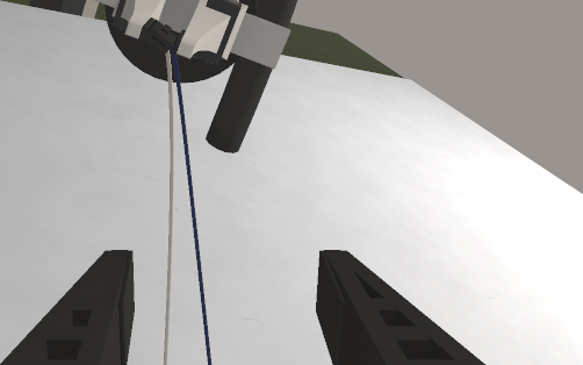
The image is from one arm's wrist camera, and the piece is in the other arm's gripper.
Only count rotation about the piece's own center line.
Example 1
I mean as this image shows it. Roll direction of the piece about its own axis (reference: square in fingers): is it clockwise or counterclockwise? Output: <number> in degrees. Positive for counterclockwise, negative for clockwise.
-18

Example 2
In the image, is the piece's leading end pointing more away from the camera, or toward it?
toward

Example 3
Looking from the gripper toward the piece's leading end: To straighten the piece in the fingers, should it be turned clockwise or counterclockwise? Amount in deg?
clockwise, 18°

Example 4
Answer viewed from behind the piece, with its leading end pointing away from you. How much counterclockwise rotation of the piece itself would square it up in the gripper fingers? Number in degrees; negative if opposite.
-18

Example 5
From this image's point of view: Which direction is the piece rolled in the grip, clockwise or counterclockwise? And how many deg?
clockwise, 18°
